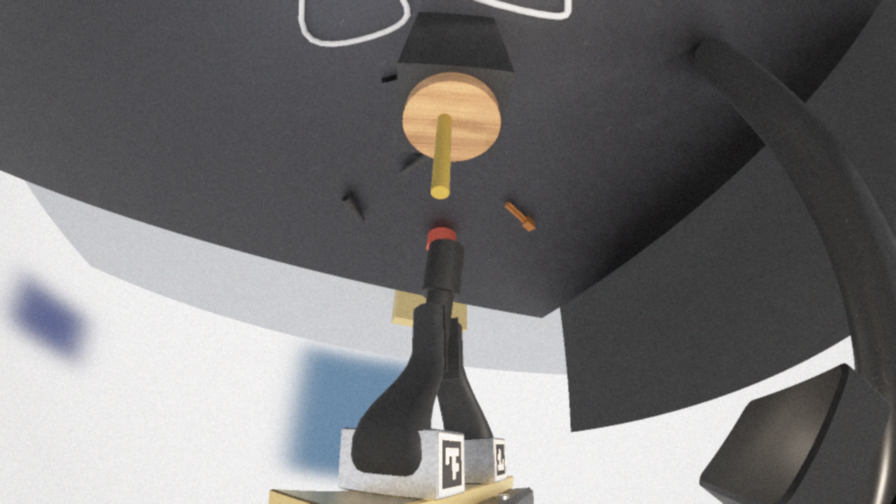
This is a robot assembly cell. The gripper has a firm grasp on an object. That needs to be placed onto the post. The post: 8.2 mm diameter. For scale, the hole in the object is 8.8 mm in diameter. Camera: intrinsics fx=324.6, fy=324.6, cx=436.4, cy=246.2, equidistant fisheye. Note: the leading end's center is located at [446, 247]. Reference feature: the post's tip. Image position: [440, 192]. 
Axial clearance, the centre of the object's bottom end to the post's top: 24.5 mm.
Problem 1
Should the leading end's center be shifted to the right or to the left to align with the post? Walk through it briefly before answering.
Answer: Leading end at [446, 247], post at [440, 192]
Gap along the axis ≈ 24.5 mm
Pushed straight on, it lands at [448, 203]
Its miss has a component of 9.0 px to the right
Scale that way ≈ 2.24 px/mm
Offset = 9.0 / 2.24 = 4.0 mm
Answer: left

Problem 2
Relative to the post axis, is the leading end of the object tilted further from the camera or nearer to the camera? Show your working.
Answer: If it were straight, the object would be seen about 55° from end-on
It's seen about 59° from end-on
Its back end leans 59 - 55 = 4° further from the camera, so its leading end points nearer to the camera
Answer: nearer

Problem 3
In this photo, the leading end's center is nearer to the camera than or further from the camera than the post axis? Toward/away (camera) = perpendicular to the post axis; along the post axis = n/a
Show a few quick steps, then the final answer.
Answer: Leading end at [446, 247], post at [440, 192]
Gap along the axis ≈ 24.5 mm
Pushed straight on, it lands at [448, 203]
Its miss has a component of 10.4 px further from the camera
Scale that way ≈ 1.53 px/mm
Offset = 10.4 / 1.53 = 6.8 mm
Answer: further

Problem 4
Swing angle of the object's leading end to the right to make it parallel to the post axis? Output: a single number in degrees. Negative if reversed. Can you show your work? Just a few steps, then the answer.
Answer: Leading end at [446, 247]
20 mm back along its center line: [440, 292]
If it were straight, that would be at [444, 291]
The difference has a component of 4.0 px to the left
At about 2.65 px/mm, that's 4.0 / 2.65 = 1.5 mm
Its back end leans asin(1.5 / 20) = 4° that way, so its leading end points to the right
Answer: -4
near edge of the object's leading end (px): [447, 238]
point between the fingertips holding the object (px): [438, 314]
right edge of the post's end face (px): [449, 193]
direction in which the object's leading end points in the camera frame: [0.13, -0.85, 0.51]
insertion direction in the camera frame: [0.05, -0.82, 0.57]
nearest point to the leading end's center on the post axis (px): [437, 237]
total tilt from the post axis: 6°
